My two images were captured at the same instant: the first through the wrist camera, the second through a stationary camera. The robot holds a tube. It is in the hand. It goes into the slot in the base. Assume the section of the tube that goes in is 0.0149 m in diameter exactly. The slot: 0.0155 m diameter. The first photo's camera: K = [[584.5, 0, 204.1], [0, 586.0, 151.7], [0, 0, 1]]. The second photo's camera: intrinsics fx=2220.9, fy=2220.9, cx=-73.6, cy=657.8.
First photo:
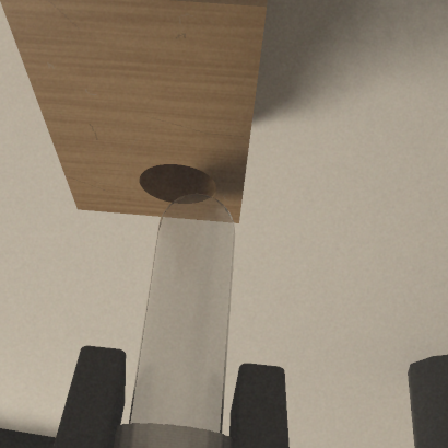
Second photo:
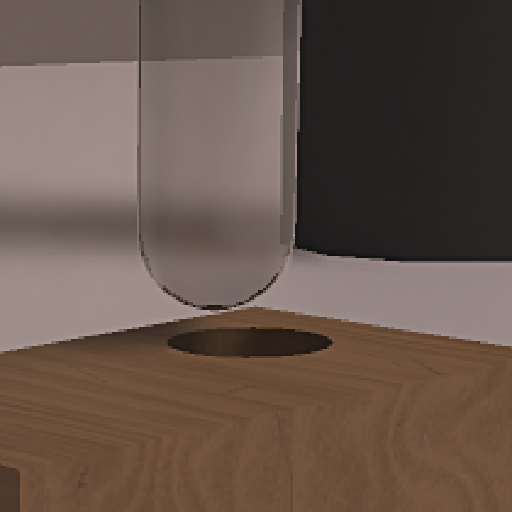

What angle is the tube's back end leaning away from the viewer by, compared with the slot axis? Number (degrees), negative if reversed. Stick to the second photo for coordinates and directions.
0
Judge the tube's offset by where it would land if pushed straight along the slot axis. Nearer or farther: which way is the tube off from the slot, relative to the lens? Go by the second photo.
Farther
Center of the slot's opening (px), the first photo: (177, 185)
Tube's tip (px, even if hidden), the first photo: (200, 199)
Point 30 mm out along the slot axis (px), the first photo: (157, 335)
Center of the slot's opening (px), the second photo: (249, 342)
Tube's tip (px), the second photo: (214, 307)
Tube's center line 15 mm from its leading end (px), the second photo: (217, 148)
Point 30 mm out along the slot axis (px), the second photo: (255, 12)
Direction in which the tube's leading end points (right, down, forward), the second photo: [0.03, 0.95, 0.32]
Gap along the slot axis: 2.7 mm
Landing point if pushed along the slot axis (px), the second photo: (214, 335)
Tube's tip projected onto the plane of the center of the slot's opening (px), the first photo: (201, 187)
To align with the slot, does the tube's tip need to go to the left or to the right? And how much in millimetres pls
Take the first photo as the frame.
4.8 mm left
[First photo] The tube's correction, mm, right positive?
-4.8 mm
